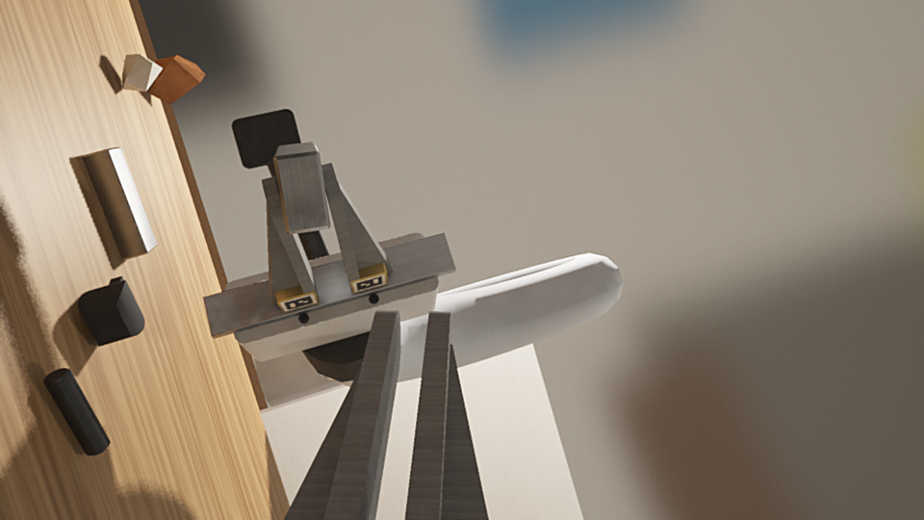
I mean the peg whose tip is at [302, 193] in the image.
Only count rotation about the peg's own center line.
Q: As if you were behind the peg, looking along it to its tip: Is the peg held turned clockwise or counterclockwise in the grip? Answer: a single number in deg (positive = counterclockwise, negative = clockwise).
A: +6
